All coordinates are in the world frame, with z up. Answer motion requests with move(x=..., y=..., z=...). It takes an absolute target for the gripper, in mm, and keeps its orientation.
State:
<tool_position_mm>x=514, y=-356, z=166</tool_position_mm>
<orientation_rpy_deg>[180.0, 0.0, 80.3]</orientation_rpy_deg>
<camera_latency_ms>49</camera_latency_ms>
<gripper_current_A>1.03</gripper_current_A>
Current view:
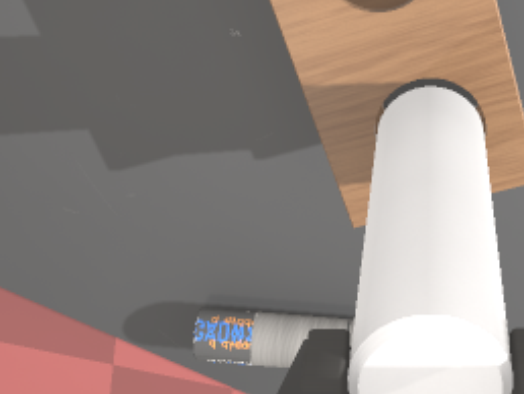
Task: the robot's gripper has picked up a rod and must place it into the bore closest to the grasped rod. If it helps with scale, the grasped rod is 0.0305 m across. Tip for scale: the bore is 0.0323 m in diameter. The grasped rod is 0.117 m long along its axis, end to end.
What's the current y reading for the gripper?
-356 mm
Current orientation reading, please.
[180.0, 0.0, 80.3]
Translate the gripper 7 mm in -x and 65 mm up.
move(x=507, y=-356, z=231)
